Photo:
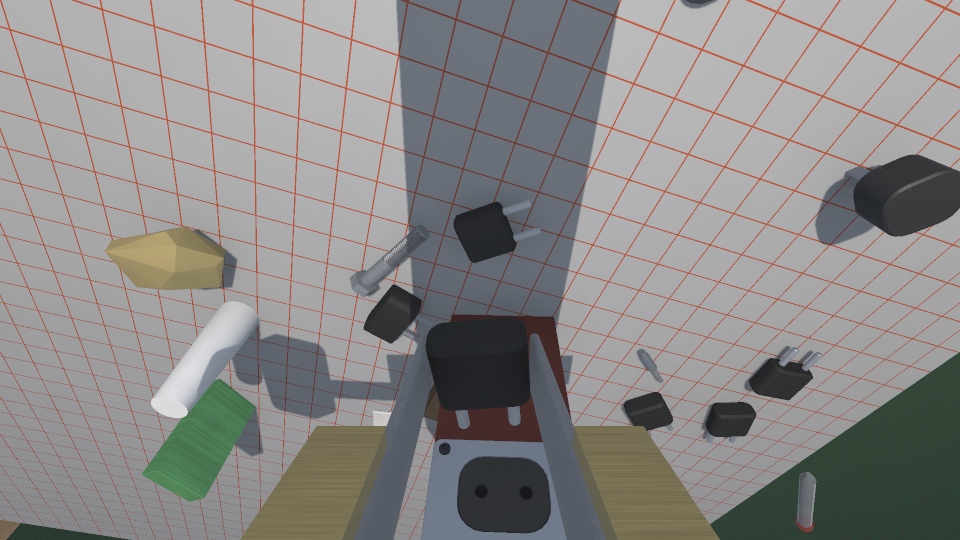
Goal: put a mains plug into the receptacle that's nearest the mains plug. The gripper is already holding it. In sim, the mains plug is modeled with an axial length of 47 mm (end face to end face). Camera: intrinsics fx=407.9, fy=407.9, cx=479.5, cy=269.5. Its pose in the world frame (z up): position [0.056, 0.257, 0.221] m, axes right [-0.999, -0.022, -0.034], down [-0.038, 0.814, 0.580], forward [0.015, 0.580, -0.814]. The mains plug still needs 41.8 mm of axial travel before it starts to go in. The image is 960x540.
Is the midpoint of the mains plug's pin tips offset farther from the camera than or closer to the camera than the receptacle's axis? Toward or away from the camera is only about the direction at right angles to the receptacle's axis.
Farther
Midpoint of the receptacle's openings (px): x=503, y=491

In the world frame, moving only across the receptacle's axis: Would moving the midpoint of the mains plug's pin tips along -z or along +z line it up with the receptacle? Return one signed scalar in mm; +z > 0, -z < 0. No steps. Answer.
4.6
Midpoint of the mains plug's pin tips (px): x=489, y=422
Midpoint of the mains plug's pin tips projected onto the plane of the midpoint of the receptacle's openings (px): x=488, y=480
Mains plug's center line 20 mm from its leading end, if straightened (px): x=490, y=388

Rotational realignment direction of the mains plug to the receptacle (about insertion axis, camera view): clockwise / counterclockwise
clockwise

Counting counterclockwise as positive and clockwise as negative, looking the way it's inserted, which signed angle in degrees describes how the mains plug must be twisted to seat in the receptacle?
-2°

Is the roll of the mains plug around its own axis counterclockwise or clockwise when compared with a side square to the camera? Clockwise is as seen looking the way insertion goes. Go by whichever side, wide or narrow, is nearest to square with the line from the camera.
Clockwise

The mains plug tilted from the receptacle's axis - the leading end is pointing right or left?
Right

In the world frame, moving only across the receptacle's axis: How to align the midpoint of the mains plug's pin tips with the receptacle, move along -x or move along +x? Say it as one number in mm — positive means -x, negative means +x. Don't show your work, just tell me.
6.7
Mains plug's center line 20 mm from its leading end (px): x=484, y=388

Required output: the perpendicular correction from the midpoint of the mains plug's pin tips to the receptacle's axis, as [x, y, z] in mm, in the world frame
[-6.7, -0.1, 4.6]

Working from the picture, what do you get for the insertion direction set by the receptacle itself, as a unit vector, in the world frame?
[-0.02, 1.00, 0.00]
